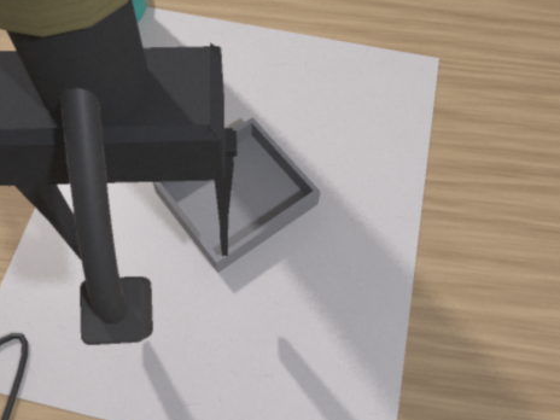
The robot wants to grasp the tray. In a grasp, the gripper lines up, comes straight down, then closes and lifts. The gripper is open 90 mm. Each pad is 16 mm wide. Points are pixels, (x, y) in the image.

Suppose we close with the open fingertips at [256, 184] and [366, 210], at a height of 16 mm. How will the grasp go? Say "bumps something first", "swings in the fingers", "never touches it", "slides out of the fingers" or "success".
success
